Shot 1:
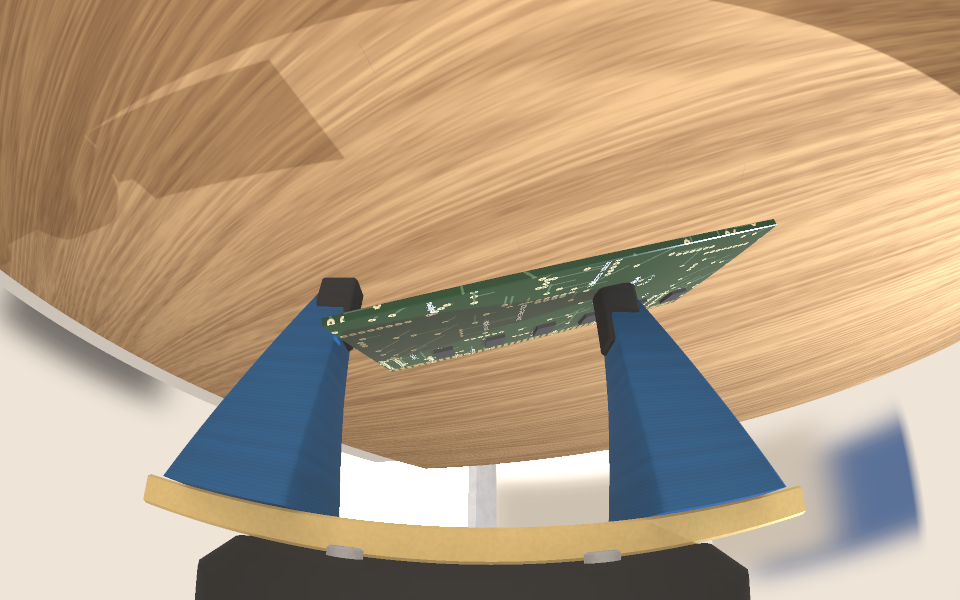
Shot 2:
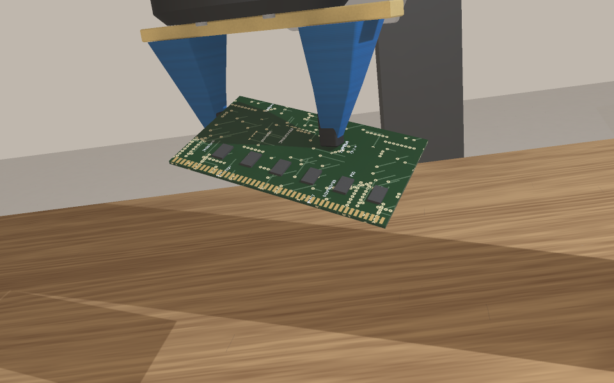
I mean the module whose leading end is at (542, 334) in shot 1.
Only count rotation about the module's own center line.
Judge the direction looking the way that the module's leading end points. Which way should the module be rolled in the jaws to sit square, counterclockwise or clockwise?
Clockwise
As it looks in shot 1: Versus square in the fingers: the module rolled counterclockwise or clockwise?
Counterclockwise
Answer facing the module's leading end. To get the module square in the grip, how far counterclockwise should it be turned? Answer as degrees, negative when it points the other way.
+14
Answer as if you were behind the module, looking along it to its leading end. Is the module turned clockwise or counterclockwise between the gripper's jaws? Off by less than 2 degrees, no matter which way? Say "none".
Counterclockwise
